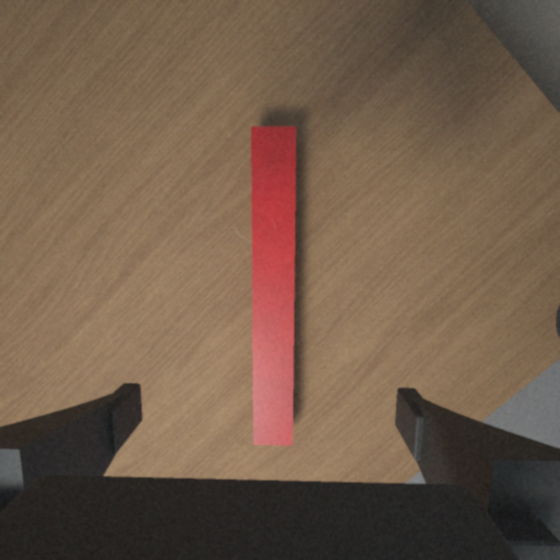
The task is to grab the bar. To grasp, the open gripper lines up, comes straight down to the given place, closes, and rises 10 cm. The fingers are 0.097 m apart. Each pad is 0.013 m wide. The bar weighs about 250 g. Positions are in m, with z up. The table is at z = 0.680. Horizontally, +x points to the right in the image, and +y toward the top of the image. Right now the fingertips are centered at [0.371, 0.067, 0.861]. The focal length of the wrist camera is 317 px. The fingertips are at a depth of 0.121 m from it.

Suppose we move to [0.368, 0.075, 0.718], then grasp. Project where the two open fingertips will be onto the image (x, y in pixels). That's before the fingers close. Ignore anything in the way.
[217, 302] and [334, 303]

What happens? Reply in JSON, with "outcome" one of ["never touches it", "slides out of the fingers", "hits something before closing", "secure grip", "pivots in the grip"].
{"outcome": "never touches it"}

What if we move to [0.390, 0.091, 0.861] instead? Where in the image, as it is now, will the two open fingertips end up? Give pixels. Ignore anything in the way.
[189, 342] and [452, 346]
